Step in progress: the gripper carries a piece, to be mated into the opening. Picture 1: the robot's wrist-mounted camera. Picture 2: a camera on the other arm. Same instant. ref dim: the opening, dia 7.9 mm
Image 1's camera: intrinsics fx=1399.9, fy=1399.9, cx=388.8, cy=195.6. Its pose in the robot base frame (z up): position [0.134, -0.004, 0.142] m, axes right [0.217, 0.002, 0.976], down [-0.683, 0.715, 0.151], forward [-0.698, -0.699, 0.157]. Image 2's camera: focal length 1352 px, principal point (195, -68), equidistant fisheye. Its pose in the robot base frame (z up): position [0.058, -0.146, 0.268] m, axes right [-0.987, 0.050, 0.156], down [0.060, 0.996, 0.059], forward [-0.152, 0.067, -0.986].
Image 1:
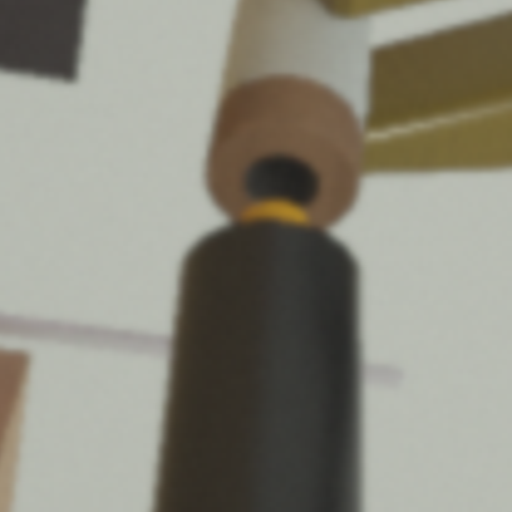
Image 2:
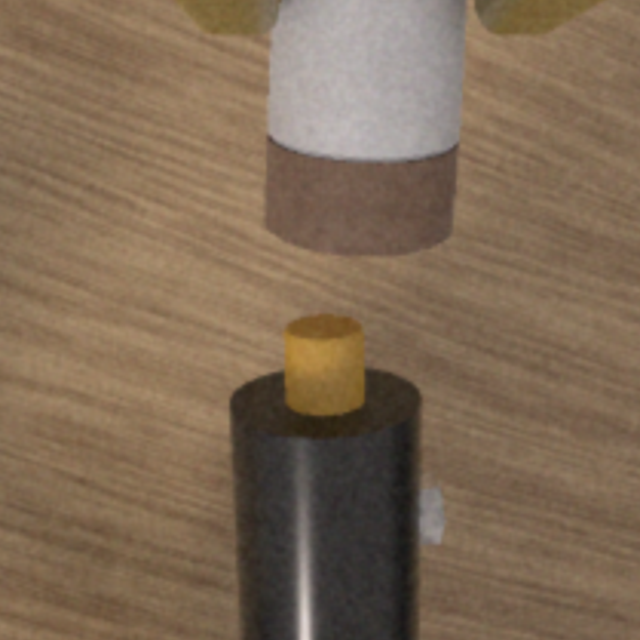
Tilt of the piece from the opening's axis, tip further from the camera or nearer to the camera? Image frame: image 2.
Further
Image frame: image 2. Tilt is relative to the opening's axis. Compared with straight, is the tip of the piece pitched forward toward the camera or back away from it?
The tip is pitched back away from the camera.
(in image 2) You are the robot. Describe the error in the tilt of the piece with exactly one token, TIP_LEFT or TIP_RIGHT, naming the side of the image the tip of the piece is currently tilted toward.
TIP_LEFT
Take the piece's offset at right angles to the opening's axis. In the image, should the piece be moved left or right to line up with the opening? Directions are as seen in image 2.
Right
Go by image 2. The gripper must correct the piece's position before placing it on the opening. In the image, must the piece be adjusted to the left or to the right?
To the right
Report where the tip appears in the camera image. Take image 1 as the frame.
(273, 225)
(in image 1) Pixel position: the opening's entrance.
(281, 183)
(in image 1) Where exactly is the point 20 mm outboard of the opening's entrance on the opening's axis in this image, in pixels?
(264, 317)
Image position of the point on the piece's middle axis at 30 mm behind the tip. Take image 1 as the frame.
(260, 478)
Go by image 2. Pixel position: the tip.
(323, 326)
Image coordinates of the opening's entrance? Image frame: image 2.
(358, 227)
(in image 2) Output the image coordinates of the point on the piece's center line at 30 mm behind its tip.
(329, 605)
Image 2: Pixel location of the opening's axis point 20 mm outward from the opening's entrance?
(345, 426)
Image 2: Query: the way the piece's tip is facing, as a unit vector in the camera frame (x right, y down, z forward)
[-0.05, -1.00, -0.05]
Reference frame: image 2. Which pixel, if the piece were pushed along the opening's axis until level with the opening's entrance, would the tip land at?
(328, 227)
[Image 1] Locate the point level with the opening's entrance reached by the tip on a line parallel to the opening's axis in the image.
(282, 164)
